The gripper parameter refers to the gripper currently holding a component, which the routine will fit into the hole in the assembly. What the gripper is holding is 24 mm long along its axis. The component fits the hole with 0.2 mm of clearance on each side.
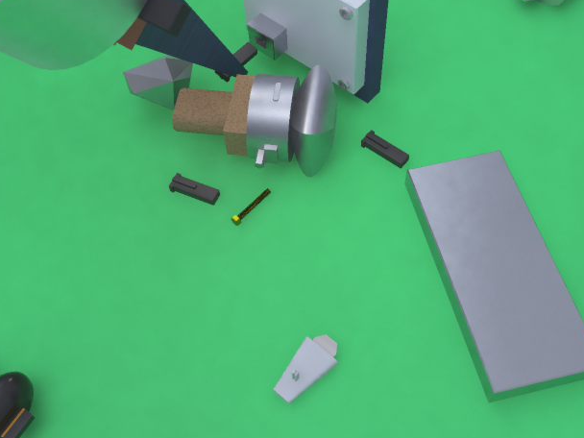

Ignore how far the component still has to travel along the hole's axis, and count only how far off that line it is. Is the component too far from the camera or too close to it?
Too far from the camera, by 3.9 mm.
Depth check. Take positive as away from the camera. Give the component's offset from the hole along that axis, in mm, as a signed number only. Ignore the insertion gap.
+3.9
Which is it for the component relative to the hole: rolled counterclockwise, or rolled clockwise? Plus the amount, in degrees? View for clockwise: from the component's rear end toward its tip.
Hard to tell from this view: somewhere between 22 deg clockwise and 12 deg counterclockwise. I'd look again from closer, or from another side.
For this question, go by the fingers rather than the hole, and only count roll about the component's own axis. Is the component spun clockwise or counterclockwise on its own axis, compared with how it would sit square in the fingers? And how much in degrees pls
Unclear from this view: probably between 49 deg clockwise and 15 deg clockwise. A closer look or another angle would help.
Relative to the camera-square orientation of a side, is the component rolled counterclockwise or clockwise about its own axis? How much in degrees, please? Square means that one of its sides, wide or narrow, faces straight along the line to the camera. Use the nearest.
Hard to tell from this view: probably between 5 deg counterclockwise and 40 deg counterclockwise. I'd look again from closer, or from another side.
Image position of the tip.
(252, 47)
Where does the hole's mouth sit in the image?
(260, 42)
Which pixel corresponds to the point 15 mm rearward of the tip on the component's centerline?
(232, 64)
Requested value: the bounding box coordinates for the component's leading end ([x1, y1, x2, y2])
[247, 41, 258, 54]
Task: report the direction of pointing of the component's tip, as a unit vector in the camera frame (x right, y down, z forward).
[0.66, -0.63, 0.41]
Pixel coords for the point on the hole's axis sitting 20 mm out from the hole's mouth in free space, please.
(234, 65)
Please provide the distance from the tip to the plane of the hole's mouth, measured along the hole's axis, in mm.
3.4 mm
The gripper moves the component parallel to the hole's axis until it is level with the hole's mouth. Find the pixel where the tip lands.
(257, 44)
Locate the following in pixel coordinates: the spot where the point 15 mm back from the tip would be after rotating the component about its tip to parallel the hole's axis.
(232, 64)
